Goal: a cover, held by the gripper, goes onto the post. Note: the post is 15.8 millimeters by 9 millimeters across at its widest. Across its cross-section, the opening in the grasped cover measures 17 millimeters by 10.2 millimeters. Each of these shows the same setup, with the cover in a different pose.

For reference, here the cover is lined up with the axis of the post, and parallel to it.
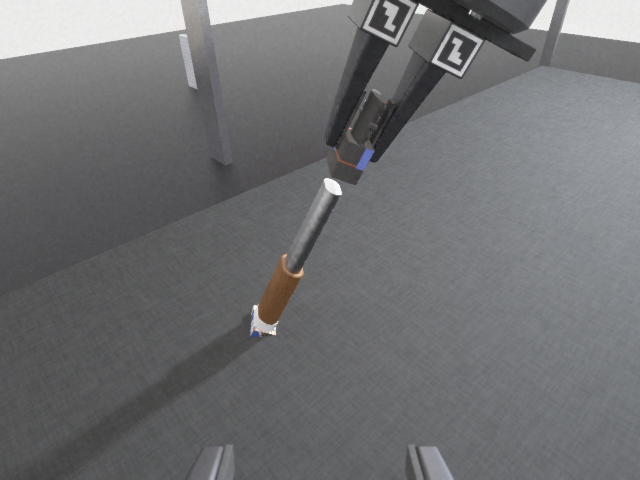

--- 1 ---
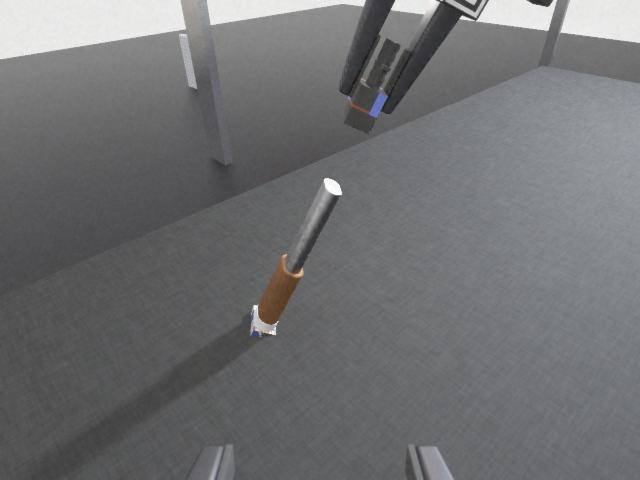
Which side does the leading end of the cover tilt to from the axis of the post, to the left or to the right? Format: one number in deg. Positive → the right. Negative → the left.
1
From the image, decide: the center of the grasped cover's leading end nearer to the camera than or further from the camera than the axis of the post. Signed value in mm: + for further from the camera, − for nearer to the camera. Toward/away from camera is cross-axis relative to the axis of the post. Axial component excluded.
13.5
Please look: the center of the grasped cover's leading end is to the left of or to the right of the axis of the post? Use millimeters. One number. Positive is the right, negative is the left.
-4.7
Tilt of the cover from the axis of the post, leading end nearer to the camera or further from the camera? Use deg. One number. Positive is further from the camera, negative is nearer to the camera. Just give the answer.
-3
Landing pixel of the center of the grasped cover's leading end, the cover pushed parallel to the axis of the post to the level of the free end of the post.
(329, 173)

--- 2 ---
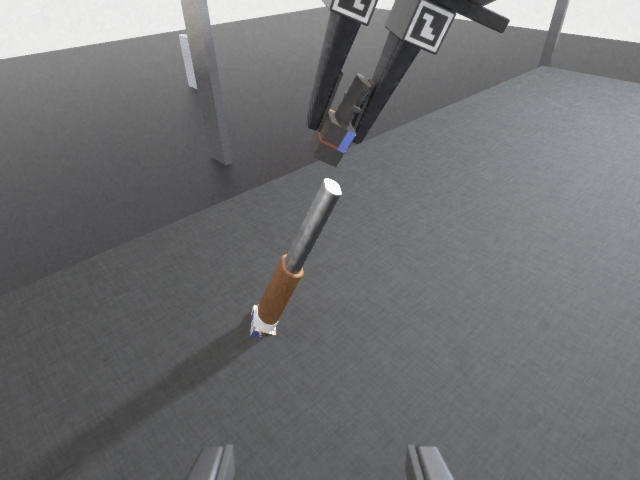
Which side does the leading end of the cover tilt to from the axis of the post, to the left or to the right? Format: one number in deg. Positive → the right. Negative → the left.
-4
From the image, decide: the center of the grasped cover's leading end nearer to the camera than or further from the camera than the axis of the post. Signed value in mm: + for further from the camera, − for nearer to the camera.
5.9
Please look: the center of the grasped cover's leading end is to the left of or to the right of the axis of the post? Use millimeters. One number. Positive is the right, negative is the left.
-12.4
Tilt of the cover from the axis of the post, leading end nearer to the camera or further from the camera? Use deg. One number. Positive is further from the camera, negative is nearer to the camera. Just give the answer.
-1
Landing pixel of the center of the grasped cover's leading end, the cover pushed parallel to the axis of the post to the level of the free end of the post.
(313, 171)

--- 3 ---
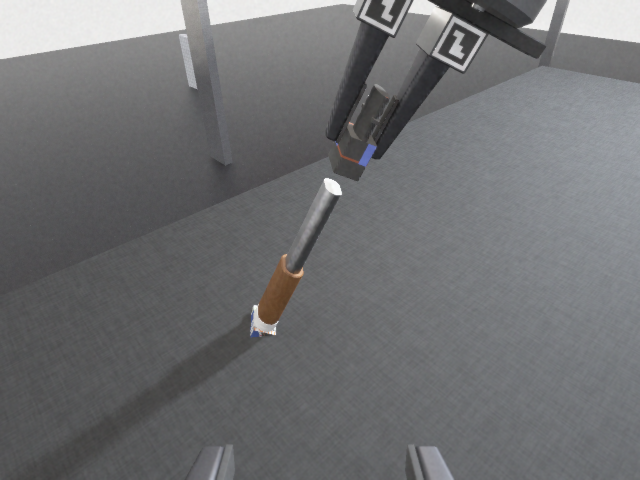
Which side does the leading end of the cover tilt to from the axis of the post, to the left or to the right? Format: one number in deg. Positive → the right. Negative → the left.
0
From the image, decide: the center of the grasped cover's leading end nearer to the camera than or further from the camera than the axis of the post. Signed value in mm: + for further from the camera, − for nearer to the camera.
0.1
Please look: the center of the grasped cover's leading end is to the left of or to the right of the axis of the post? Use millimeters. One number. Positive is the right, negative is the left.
0.1
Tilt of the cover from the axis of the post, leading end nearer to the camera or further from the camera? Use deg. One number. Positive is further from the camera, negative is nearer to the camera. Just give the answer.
0
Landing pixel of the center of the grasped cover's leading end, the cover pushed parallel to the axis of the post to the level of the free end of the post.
(332, 186)

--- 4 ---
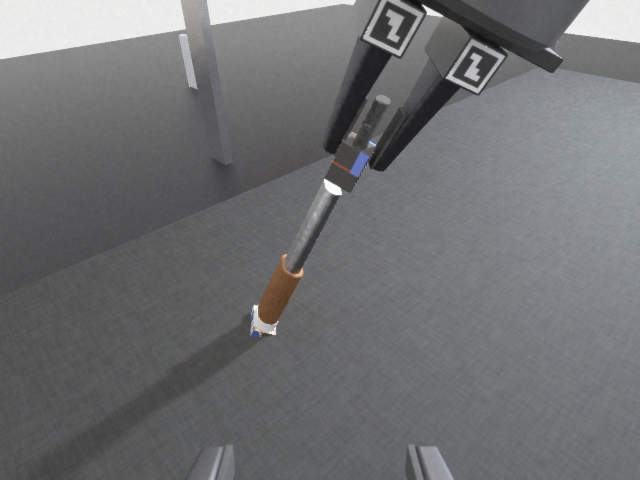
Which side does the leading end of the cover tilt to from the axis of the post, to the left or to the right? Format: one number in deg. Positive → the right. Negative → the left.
0
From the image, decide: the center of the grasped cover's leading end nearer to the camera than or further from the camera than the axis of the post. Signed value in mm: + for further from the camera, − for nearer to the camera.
-11.7
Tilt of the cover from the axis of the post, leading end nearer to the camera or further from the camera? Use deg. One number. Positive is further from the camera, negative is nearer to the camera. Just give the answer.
0
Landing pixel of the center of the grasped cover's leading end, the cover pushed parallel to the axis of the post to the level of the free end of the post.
(332, 197)

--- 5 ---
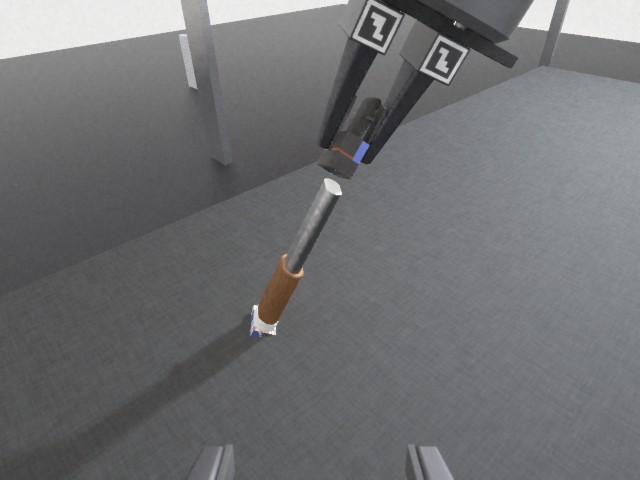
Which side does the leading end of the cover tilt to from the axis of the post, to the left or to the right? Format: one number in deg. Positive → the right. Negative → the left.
-2
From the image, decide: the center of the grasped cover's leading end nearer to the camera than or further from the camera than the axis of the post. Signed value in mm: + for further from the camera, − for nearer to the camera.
3.6
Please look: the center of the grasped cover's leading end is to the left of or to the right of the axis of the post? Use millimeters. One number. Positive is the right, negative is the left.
-3.6
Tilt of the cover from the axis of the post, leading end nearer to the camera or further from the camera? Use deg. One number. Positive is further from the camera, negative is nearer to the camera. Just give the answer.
-29
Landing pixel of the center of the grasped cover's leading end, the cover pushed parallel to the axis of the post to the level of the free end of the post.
(327, 180)

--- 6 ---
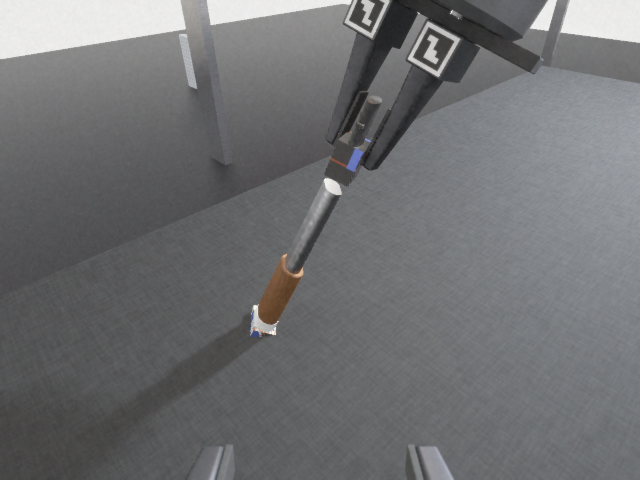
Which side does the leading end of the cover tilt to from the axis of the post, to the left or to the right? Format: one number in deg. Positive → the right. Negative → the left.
3
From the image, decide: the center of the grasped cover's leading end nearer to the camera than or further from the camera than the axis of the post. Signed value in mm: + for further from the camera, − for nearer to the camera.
4.6
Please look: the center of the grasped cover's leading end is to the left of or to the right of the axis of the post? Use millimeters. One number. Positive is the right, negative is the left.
1.0
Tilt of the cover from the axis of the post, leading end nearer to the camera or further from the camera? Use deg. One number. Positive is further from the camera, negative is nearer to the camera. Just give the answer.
1
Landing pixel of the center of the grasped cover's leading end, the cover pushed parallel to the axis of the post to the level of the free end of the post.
(336, 184)

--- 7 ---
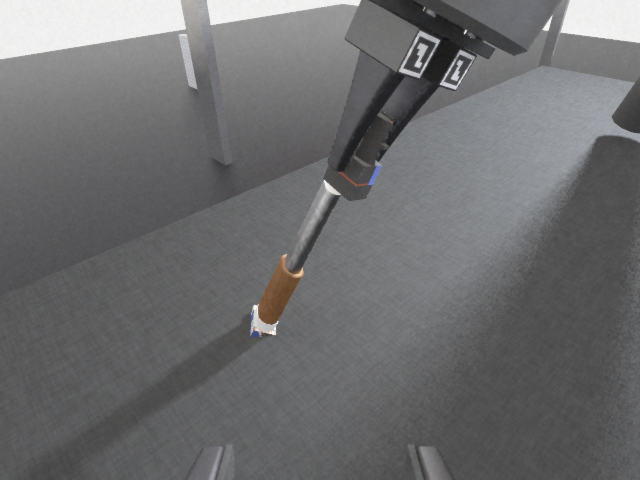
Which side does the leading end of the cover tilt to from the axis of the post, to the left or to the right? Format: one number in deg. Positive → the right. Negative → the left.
4
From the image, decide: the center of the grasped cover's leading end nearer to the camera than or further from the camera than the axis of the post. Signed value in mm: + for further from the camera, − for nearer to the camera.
-1.9
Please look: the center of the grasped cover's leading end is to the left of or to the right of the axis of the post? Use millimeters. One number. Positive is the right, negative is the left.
5.7
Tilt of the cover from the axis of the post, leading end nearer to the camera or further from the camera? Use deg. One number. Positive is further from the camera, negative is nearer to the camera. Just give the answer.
1
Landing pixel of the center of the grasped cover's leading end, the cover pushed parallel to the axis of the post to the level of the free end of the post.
(342, 193)
